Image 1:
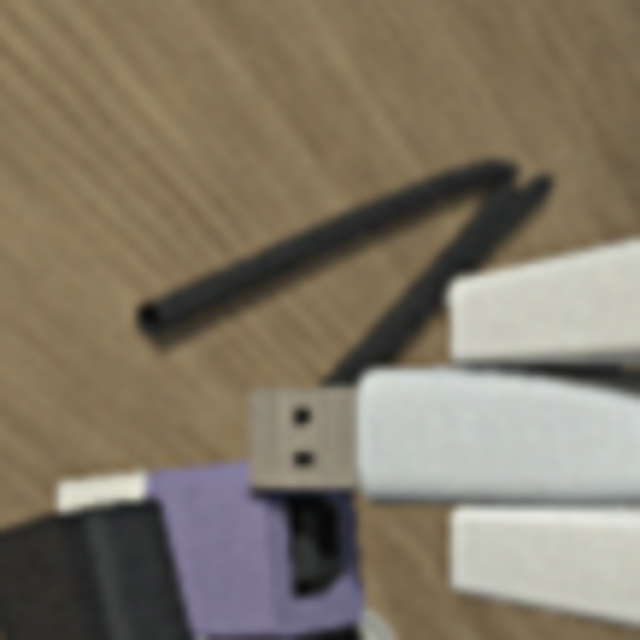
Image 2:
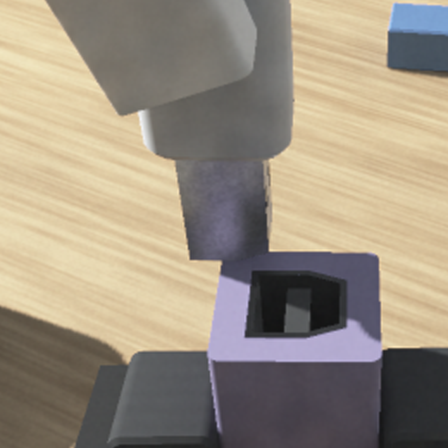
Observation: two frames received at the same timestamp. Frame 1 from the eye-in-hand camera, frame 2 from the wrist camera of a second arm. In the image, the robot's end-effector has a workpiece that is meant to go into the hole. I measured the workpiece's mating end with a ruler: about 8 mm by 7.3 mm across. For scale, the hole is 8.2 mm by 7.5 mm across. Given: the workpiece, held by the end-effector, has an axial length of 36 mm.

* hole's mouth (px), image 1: [315, 542]
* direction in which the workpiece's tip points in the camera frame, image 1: [-0.88, 0.01, 0.48]
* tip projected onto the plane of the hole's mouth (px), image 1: [264, 438]
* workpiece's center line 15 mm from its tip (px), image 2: [217, 93]
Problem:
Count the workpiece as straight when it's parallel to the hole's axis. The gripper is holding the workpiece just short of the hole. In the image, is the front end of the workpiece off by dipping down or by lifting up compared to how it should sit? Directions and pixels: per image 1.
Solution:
up
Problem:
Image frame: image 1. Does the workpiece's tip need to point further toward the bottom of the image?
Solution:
Yes
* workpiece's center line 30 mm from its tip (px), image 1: [595, 435]
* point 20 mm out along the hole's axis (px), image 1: [515, 526]
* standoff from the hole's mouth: 0.8 mm
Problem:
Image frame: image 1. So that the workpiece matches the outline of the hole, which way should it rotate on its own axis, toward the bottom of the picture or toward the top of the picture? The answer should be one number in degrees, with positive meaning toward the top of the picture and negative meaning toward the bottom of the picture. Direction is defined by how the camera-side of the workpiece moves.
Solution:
0.0
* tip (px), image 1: [271, 438]
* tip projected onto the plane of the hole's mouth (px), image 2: [233, 240]
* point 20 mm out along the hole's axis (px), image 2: [288, 90]
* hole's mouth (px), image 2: [297, 303]
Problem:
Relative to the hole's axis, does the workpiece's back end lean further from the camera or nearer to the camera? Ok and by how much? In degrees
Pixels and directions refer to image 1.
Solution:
further, 0.4 degrees
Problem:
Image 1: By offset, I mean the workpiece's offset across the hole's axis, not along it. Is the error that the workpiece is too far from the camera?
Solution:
No
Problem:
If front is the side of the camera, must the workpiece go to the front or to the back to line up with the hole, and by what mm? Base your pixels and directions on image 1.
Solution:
To the back, 6.3 mm.
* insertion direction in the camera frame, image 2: [0.00, 0.68, 0.73]
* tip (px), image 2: [232, 234]
